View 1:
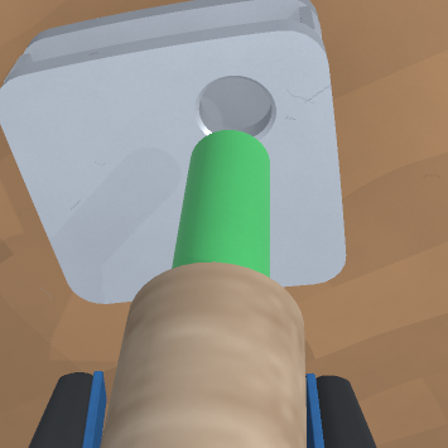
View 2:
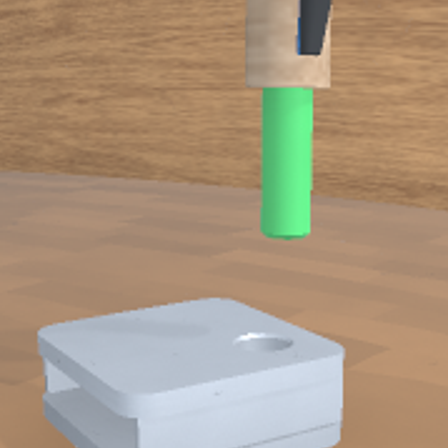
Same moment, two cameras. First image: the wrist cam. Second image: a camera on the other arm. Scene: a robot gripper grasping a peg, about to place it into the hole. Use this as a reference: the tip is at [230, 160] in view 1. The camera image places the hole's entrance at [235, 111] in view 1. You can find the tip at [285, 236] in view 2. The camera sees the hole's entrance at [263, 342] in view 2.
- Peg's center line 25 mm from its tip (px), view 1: [224, 234]
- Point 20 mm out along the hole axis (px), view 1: [233, 153]
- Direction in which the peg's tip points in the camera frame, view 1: [0.10, -0.75, 0.66]
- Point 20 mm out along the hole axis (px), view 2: [263, 284]
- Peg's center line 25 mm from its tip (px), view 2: [286, 160]
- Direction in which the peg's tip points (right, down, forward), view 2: [-0.01, 0.93, 0.36]
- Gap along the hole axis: 35.3 mm
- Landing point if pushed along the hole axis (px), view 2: [284, 339]
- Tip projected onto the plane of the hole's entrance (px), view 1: [234, 84]
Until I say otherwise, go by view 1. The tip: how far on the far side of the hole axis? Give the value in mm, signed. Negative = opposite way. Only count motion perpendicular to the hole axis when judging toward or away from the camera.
-7.8
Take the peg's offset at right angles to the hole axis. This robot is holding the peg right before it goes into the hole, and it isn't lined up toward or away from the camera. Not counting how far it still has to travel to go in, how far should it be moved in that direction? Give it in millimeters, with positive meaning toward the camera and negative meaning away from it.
-7.8 mm
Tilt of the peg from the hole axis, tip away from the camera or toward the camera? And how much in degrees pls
1.1° away
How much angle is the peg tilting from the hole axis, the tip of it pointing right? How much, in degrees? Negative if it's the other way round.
0.8
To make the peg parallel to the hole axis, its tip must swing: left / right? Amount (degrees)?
0.8° left
